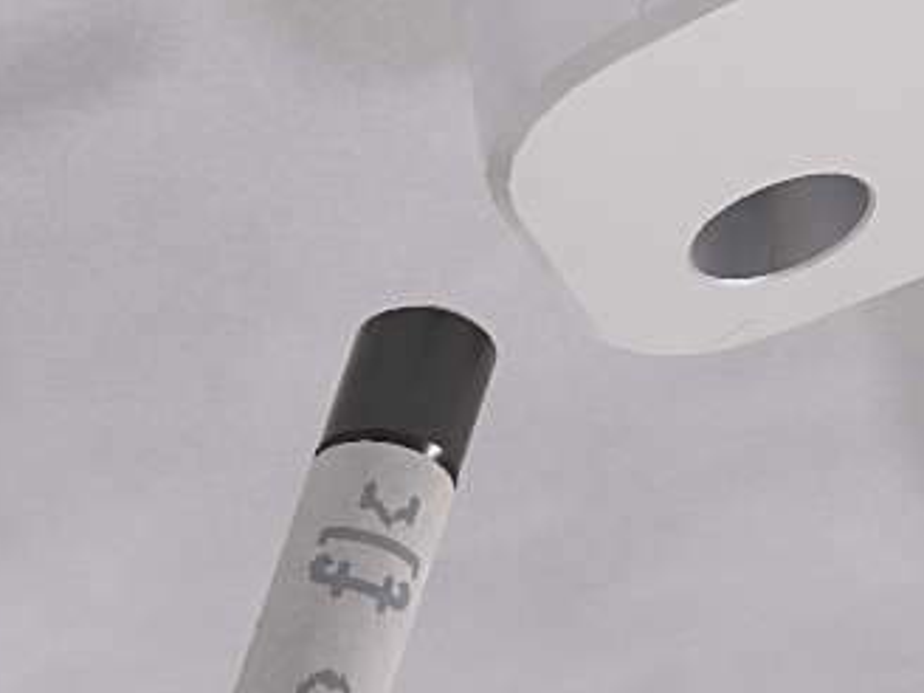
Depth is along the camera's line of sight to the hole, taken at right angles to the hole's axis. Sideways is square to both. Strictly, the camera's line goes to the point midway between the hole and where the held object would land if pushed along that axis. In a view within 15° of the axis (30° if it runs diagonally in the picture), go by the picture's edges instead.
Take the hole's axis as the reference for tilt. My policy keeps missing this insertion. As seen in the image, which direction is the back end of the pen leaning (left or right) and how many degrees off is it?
Left, 20 degrees
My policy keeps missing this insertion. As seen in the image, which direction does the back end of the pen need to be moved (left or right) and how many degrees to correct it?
Right, 20 degrees
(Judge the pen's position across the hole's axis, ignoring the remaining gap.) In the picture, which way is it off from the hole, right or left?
left
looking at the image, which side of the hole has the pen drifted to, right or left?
left
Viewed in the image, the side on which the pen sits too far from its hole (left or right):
Left
